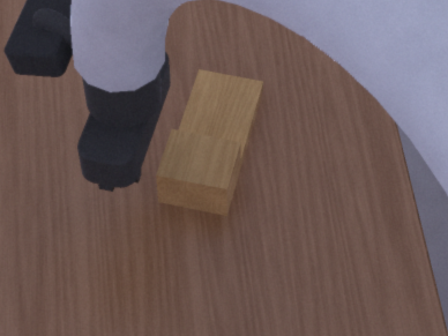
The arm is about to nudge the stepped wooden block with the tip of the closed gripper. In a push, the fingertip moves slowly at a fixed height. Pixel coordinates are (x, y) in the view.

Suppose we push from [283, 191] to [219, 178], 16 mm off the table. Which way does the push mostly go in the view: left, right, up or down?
left

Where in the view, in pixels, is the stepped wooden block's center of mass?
[207, 149]

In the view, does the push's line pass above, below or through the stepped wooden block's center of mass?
Below it

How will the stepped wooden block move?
It slides, and turns clockwise by about 10° (seen from above).
